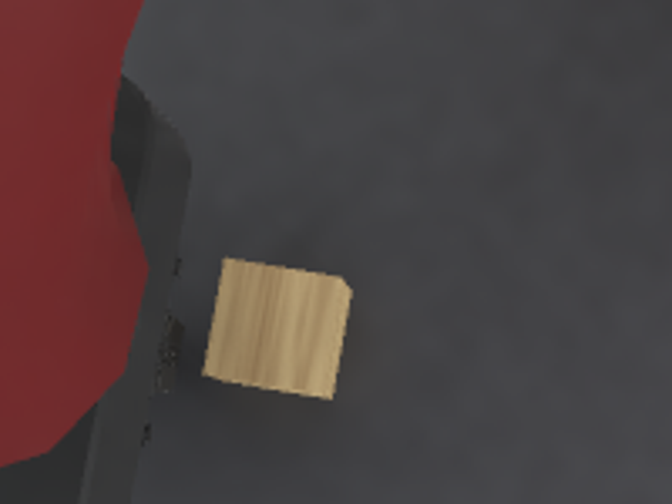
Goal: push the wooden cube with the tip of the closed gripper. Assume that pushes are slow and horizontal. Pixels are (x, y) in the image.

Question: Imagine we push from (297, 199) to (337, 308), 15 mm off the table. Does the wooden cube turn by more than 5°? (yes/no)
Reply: yes
